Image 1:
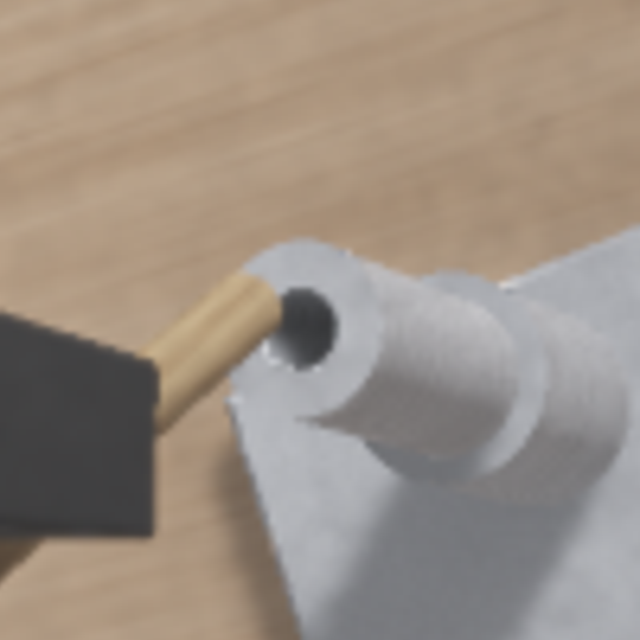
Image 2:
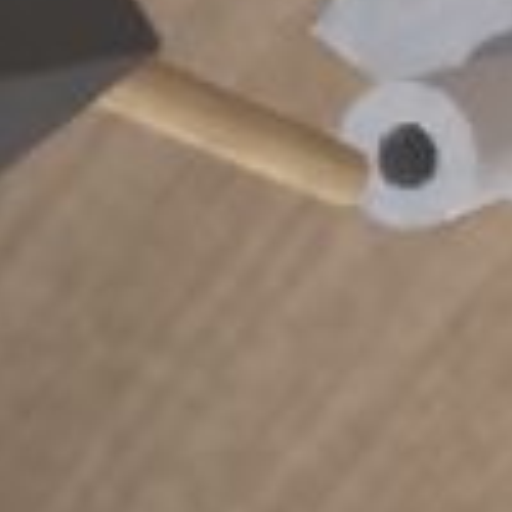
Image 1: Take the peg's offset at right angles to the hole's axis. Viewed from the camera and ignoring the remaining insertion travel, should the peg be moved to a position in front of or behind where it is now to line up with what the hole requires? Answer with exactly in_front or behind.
behind
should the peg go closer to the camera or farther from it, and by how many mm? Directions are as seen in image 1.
farther from the camera, 0.6 mm
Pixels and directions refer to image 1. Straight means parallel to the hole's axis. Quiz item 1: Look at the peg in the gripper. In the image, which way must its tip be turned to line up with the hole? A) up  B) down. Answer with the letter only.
B
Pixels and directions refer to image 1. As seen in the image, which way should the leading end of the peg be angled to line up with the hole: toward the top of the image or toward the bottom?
bottom
